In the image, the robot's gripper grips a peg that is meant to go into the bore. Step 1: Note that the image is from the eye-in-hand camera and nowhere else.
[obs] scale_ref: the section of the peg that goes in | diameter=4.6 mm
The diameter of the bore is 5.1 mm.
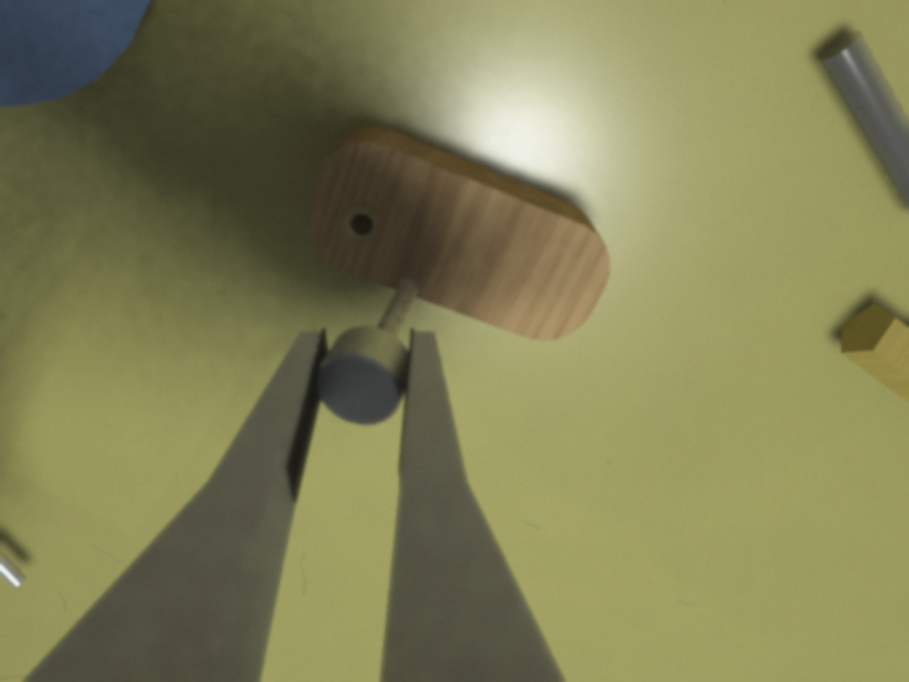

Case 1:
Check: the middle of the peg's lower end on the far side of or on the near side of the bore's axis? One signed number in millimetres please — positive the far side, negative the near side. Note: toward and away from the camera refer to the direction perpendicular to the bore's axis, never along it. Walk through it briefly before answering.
Tip at (408, 287), bore at (361, 225)
Gap along the axis ≈ 2.5 mm
Pushed straight in, it lands at (409, 283)
Its miss has a component of 43.4 px to the far side
Scale that way ≈ 4.17 px/mm
Offset = 43.4 / 4.17 = 10.4 mm
So: 10.4
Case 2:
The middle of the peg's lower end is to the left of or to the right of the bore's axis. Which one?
Right
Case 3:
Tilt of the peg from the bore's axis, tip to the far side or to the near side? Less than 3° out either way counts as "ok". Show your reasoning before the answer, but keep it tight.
Tip at (408, 287)
30 mm back along its center line: (372, 360)
If it were straight, that would be at (399, 346)
The difference has a component of 21.7 px to the far side
At about 4.66 px/mm, that's 21.7 / 4.66 = 4.7 mm
Its rear end leans asin(4.7 / 30) = 9° that way, so its tip points to the near side
So: Near side
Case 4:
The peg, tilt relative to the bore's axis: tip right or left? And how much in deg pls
8° right
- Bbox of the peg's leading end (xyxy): [398, 278, 418, 296]
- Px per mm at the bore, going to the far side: 4.3
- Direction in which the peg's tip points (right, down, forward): [0.18, -0.53, 0.83]
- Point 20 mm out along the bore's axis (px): (348, 254)
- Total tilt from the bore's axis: 12°
